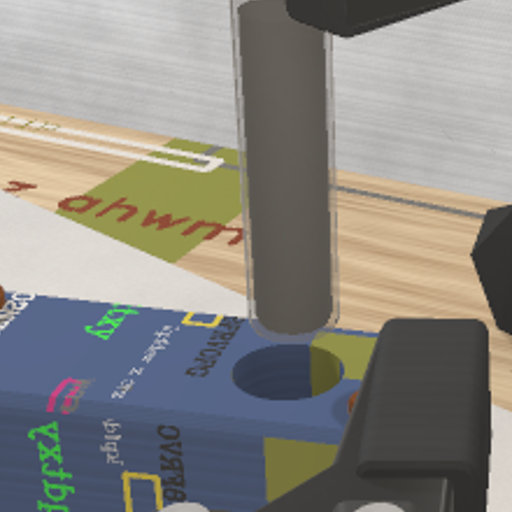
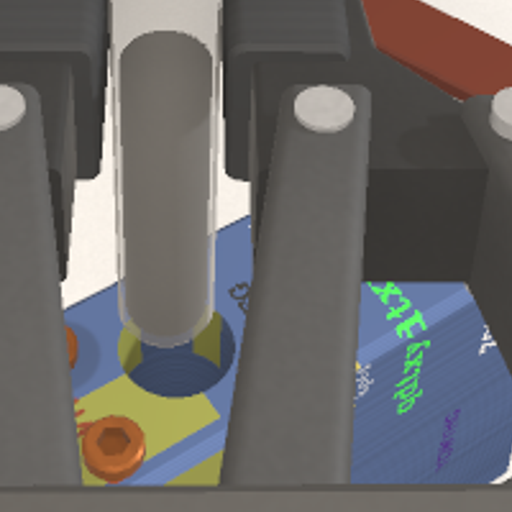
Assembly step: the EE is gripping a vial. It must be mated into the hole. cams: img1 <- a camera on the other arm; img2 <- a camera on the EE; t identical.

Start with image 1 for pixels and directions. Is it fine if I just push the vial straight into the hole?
Yes. It's lined up and straight, so push it straight in.
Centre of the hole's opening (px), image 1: (288, 371)
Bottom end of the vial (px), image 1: (294, 323)
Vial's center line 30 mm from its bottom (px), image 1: (284, 85)
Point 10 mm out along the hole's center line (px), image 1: (285, 299)
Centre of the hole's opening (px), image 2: (176, 346)
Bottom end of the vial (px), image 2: (166, 310)
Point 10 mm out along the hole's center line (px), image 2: (176, 292)
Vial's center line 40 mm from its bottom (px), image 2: (165, 51)
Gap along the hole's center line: 7.1 mm
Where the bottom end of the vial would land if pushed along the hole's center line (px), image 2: (166, 348)
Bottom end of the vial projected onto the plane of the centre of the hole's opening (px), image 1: (296, 374)
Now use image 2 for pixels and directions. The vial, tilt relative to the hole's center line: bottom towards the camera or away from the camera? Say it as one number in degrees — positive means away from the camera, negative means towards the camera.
-0.1
